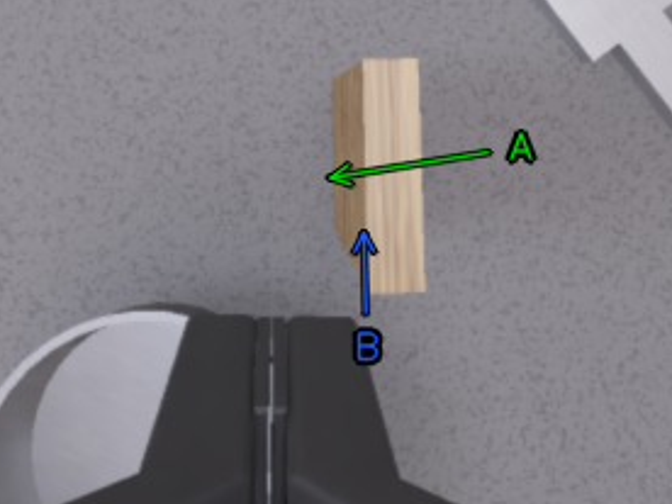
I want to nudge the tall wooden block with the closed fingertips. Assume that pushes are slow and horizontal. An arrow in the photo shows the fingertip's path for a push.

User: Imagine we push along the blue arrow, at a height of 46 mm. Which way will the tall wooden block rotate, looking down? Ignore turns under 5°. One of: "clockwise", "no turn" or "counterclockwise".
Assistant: no turn
